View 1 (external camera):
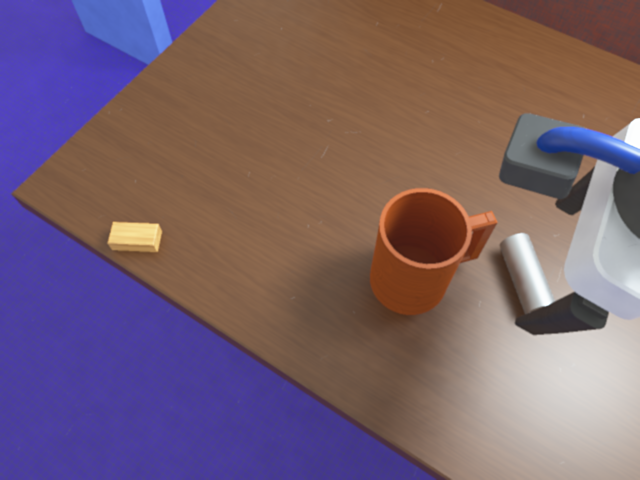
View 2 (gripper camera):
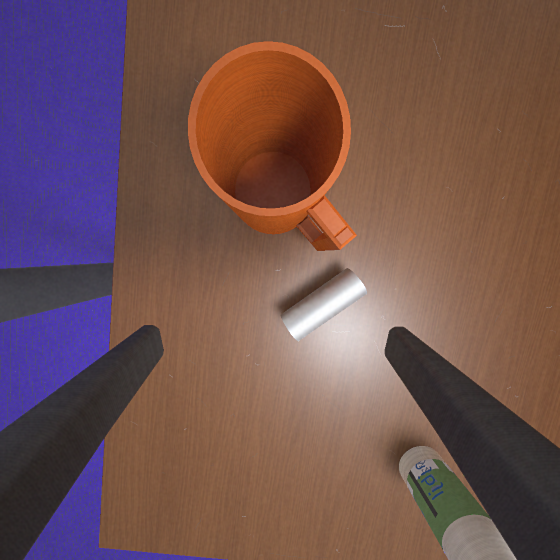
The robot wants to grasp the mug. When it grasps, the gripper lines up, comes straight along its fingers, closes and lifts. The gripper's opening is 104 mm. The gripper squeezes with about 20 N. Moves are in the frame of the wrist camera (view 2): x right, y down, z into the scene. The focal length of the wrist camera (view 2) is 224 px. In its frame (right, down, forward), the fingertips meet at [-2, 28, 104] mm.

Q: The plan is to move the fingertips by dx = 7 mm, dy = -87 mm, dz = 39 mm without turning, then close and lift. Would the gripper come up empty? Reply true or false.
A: false

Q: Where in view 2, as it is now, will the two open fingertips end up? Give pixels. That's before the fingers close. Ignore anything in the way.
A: [205, 185] and [369, 188]
